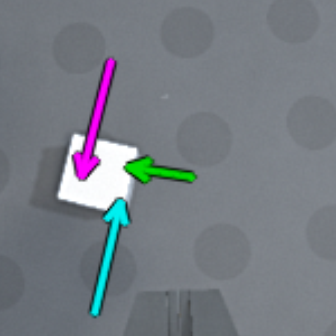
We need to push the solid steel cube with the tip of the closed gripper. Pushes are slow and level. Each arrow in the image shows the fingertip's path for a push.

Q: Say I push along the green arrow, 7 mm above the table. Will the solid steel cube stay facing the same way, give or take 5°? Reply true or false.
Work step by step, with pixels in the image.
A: The push goes from (191, 177) to (129, 167).
In the image, it goes mostly left.
The center of mass is at (101, 176).
The push's line passes above the center of mass.
Pushing left, above the center of mass, turns it counterclockwise.
Answer: false
